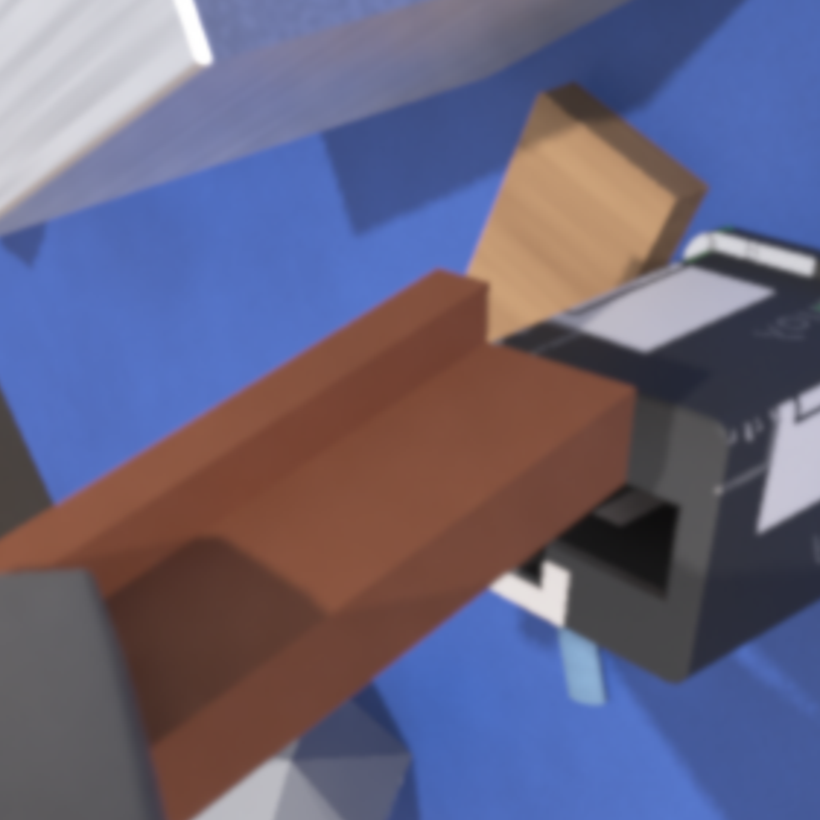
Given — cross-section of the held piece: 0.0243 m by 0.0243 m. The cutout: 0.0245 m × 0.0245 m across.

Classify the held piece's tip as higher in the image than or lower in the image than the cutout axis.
higher

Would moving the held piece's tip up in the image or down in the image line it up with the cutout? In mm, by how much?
down, 14 mm

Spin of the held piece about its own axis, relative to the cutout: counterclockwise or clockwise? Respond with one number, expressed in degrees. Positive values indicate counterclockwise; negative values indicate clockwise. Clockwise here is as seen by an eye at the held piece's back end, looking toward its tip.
-2

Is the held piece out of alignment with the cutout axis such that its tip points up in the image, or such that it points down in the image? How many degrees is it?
up, 8°

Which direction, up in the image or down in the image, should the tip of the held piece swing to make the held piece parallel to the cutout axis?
down

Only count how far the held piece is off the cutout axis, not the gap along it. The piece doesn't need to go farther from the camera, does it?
Yes, it does.

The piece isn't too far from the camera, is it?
No, it isn't.

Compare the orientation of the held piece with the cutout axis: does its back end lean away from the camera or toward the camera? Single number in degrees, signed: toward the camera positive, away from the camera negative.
2

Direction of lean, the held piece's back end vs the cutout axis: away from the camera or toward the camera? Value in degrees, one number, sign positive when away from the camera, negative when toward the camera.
-2

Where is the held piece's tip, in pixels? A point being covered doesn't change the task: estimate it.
(535, 396)

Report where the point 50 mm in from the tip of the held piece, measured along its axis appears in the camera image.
(204, 632)

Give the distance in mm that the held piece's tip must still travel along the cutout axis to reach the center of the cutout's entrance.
11 mm

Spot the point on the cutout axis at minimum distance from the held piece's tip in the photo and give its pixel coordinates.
(516, 546)

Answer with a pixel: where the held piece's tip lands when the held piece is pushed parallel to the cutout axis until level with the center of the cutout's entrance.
(605, 364)
